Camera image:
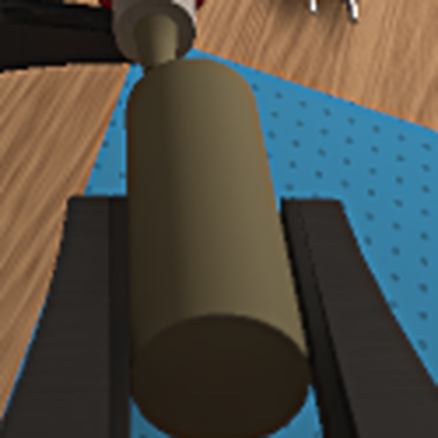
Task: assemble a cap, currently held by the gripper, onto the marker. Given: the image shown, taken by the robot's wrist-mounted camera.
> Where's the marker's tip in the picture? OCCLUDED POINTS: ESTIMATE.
(158, 76)
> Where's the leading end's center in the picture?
(190, 110)
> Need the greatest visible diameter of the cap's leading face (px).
131
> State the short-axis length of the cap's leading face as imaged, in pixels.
107
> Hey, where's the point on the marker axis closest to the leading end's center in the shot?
(160, 104)
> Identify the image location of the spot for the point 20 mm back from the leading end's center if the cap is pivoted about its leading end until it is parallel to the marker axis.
(203, 230)
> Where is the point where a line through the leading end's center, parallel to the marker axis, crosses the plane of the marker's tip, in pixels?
(187, 82)
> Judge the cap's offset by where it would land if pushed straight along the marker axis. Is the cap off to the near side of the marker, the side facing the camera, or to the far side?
far
